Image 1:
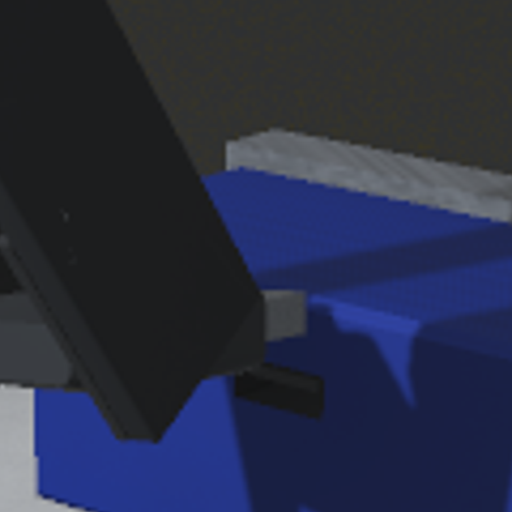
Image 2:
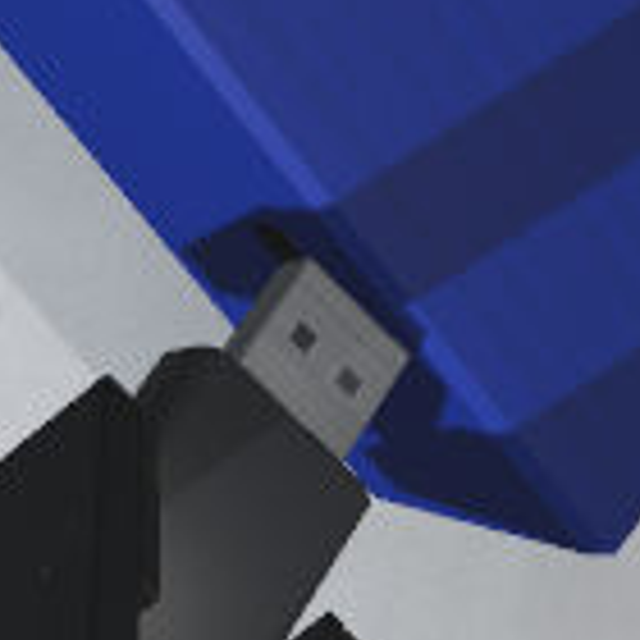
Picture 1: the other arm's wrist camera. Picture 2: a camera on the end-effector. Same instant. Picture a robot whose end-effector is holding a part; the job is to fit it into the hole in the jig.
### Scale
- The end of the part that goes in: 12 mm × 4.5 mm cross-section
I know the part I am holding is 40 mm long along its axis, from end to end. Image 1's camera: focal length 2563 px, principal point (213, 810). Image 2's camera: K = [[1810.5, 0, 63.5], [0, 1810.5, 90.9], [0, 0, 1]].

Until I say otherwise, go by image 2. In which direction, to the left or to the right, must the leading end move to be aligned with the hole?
left
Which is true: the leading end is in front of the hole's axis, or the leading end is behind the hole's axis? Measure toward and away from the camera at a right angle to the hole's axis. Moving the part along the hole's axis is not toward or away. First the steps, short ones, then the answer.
Image 2: leading end at (346, 309), hole at (306, 277)
Image 1: leading end at (261, 309), hole at (278, 387)
Let g be the gap along the axis, d the offset away from image 2's camera, and s the offset to the right in image 2
s ≈ 4.1 mm
In image 2 it looks -0.2 mm out along the axis: 0.93 g + 0.36 d - 0.01 s = -0.2
In image 1 it looks -8.5 mm across the axis (down is positive): 1.0 d + 0.03 s = -8.5
Solving: g = 3.2 mm, d = -8.6 mm
Final answer: in front
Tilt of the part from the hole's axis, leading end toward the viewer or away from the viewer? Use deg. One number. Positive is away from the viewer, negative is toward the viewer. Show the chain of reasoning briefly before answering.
If it were straight, the part would be seen about 69° from end-on
It's seen about 64° from end-on
Its rear end leans 69 - 64 = 5° toward the viewer, so its leading end points away from the viewer
Final answer: 5
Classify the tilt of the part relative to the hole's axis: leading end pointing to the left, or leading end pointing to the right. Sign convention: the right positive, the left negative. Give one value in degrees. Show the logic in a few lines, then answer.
Leading end at (346, 309)
30 mm back along its center line: (142, 612)
If it were straight, that would be at (104, 591)
The difference has a component of 42.2 px to the right
At about 13.74 px/mm, that's 42.2 / 13.74 = 3.1 mm
Its rear end leans asin(3.1 / 30) = 6° that way, so its leading end points to the left
Final answer: -6
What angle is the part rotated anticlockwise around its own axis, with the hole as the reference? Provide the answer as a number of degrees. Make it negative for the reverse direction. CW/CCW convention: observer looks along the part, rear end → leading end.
7
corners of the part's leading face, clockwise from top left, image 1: (216, 285), (306, 291), (306, 334), (216, 327)
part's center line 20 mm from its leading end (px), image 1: (149, 329)
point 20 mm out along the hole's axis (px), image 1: (162, 432)
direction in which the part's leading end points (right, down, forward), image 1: [0.59, -0.25, 0.77]
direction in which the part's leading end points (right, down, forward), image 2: [0.57, -0.69, 0.45]
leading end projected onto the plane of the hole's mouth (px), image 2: (369, 281)
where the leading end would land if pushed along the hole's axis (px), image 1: (279, 303)
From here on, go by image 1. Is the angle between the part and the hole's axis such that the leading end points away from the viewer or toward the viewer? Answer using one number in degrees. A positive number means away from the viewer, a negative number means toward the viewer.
6
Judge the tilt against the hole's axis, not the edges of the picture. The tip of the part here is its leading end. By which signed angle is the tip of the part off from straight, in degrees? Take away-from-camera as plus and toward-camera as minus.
+6°
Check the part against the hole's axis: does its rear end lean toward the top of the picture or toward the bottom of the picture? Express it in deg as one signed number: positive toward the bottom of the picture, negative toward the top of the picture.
-5
